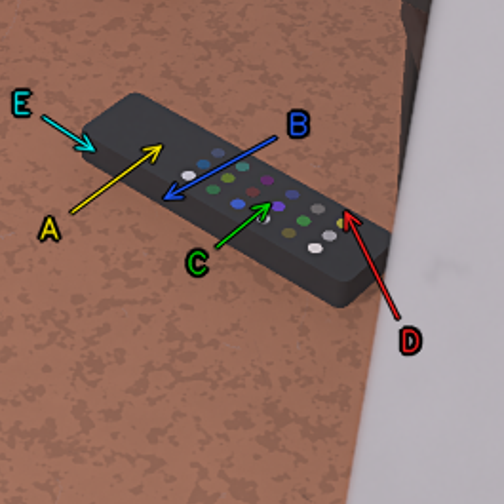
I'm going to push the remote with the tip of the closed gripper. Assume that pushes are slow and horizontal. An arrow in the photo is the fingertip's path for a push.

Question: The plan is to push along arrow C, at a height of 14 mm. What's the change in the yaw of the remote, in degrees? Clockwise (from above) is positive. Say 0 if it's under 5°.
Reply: -22
